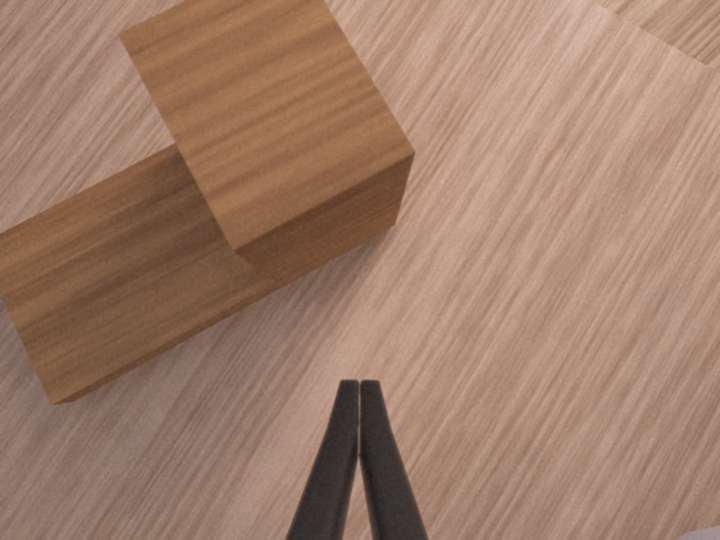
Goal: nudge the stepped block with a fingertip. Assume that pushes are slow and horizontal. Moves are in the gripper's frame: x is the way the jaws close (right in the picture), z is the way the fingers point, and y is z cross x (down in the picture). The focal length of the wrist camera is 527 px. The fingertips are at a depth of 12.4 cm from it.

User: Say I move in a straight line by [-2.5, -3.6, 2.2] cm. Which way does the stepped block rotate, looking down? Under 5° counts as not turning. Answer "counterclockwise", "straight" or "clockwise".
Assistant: straight
